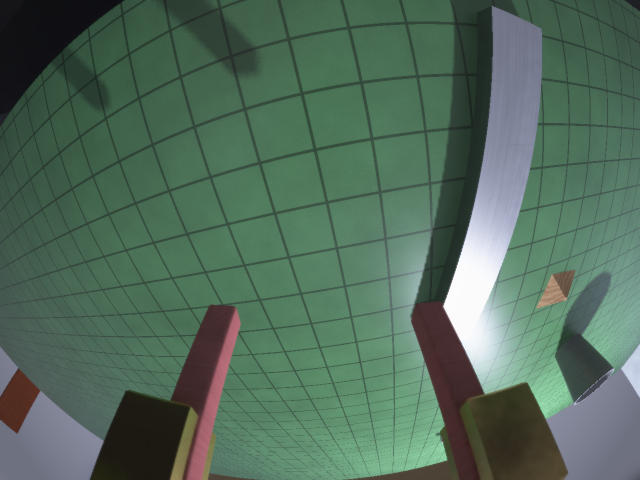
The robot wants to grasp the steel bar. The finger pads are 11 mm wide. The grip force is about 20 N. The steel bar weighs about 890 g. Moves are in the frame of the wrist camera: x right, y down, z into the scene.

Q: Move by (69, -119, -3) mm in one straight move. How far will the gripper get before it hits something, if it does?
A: About 115 mm
